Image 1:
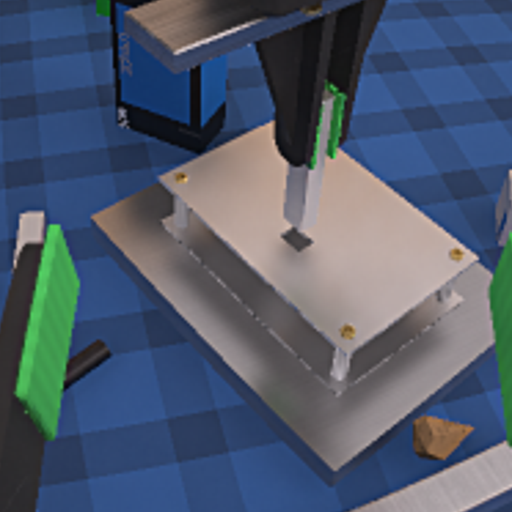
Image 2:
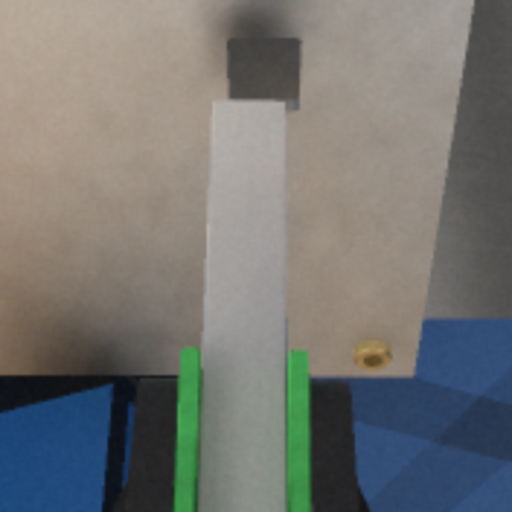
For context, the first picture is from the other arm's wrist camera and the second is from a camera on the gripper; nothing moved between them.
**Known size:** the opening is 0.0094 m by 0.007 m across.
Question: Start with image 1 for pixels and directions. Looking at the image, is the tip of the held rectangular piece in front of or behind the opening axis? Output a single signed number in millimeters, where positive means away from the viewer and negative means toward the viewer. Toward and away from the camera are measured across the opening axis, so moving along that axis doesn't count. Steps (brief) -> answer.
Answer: Image 1: tip at [299, 219], opening at [296, 238]
Image 2: tip at [248, 136], opening at [264, 75]
Let g be the gap along the axis, d the offset away from image 1's camera, and s the offset to the right in image 1
s ≈ 0.1 mm
In image 1 it looks 6.1 mm out along the axis: 0.68 g + 0.73 d = 6.1
In image 2 it looks -1.4 mm across the axis (right is positive): -0.73 d - 0.68 s = -1.4
Solving: g = 7.0 mm, d = 1.8 mm
Final answer: 1.8

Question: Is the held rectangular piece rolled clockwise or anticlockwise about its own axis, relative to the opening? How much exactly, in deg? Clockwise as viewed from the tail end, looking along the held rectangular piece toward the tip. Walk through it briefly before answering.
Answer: Across its tip, its midline runs from [290, 211] to [308, 228]
Matched to the opening, that would run from [289, 211] to [309, 228]
So it's rolled about 1° clockwise
Final answer: 1° clockwise

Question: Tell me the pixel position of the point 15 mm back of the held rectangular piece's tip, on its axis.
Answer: [303, 186]

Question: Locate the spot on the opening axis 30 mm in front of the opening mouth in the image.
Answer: [305, 170]

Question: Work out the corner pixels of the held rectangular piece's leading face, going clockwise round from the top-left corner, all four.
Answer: [282, 216], [297, 207], [316, 223], [300, 232]

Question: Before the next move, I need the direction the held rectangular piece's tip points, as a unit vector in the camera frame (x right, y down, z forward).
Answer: [-0.08, 0.71, 0.70]

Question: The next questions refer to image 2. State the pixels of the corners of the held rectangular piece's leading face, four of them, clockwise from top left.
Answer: [212, 100], [285, 101], [282, 170], [212, 169]

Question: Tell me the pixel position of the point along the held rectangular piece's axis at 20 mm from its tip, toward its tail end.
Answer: [245, 307]

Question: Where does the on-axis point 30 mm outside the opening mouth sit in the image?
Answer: [262, 328]

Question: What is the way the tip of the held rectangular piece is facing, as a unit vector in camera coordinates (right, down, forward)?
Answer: [0.01, -0.79, 0.62]

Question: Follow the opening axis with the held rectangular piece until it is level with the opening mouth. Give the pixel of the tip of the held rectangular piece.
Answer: [249, 84]

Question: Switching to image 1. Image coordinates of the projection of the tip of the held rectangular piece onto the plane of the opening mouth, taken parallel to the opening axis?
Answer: [297, 234]

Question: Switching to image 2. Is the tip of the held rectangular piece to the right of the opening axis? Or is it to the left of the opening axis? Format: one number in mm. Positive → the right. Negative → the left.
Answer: -1.4
